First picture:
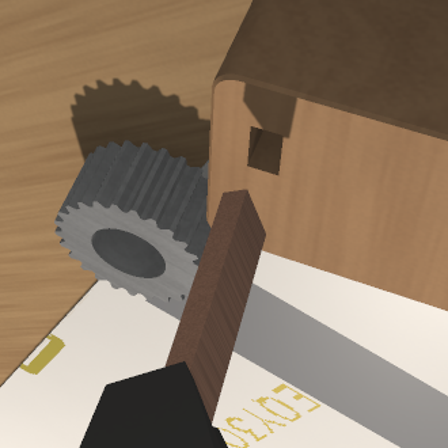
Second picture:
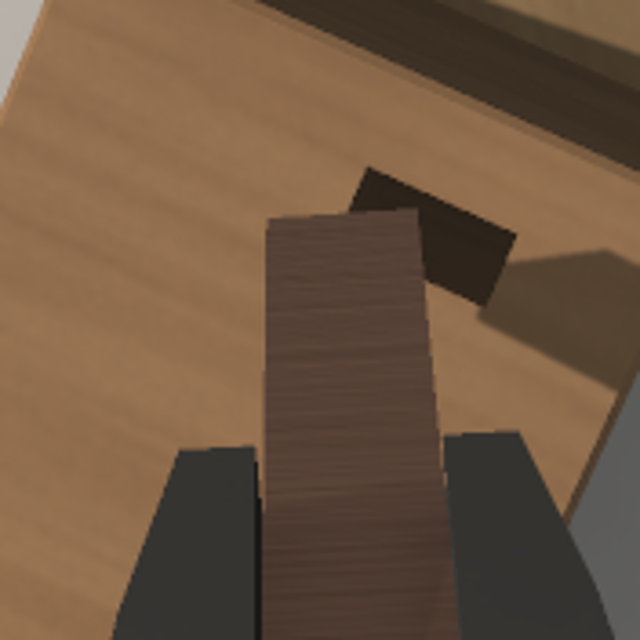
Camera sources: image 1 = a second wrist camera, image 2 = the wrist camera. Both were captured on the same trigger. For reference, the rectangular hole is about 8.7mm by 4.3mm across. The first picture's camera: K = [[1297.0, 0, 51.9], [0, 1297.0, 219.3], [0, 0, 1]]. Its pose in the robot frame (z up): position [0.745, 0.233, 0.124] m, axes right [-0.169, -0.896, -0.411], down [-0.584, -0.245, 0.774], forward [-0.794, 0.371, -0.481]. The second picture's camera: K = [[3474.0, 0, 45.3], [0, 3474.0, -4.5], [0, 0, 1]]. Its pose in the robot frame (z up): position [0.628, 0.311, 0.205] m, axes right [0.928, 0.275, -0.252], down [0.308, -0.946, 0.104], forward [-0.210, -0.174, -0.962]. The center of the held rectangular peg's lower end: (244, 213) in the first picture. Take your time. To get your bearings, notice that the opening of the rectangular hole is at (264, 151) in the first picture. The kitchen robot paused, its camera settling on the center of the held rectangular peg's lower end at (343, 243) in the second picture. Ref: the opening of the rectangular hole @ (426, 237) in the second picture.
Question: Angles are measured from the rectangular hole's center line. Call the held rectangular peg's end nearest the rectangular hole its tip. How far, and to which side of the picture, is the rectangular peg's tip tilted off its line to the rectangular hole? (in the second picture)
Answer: 11° to the left
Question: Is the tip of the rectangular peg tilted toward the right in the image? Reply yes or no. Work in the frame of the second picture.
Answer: no
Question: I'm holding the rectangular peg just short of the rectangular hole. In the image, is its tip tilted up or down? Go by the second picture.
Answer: Up
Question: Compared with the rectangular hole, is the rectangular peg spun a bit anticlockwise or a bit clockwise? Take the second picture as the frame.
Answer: anticlockwise
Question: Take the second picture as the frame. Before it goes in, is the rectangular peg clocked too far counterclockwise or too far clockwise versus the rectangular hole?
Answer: counterclockwise
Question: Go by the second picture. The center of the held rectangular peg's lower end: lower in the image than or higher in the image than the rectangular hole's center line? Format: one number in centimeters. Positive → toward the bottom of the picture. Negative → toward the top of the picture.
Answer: -0.1
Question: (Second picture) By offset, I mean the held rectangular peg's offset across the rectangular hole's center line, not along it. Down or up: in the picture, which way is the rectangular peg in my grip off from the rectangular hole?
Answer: up
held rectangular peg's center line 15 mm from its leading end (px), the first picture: (220, 293)
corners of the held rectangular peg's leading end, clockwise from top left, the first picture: (223, 192), (247, 189), (266, 234), (242, 237)
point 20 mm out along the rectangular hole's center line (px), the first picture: (210, 274)
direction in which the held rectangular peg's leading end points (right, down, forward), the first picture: [0.30, -0.64, 0.70]
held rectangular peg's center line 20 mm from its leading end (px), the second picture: (351, 411)
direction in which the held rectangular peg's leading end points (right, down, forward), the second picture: [0.07, -0.31, 0.95]
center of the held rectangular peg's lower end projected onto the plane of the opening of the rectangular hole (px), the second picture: (369, 217)
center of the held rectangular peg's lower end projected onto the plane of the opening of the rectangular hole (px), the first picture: (265, 166)
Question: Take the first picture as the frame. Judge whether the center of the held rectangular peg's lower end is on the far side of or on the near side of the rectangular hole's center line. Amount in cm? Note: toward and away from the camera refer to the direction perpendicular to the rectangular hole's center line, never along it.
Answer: 0.3 cm to the far side
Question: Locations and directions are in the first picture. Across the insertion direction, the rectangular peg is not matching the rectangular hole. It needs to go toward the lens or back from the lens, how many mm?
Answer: Toward the lens, 3 mm.
